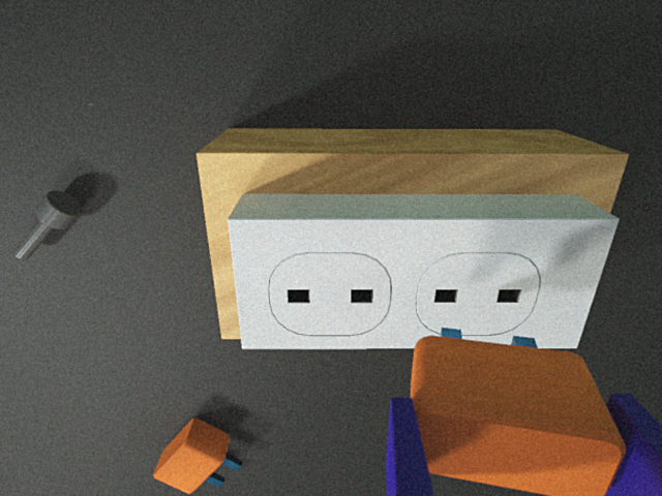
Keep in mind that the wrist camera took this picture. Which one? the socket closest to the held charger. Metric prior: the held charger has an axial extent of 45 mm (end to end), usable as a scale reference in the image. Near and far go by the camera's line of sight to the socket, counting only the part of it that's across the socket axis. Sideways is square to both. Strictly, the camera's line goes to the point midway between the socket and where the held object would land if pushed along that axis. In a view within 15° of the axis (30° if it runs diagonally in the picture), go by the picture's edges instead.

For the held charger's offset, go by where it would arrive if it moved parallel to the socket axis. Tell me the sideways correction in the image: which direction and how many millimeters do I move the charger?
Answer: Right, 4.3 mm
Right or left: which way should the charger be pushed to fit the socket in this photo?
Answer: It should be pushed to the right.
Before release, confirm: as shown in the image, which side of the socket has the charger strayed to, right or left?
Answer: Left
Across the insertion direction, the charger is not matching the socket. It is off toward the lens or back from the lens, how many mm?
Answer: Back from the lens, 4.5 mm.
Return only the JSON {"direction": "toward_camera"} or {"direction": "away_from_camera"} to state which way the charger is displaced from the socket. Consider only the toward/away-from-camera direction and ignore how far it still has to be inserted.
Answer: {"direction": "away_from_camera"}
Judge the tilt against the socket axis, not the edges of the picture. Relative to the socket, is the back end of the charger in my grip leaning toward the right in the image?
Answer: No
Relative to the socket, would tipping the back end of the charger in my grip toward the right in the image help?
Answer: Yes
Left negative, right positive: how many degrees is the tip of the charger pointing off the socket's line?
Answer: 11°
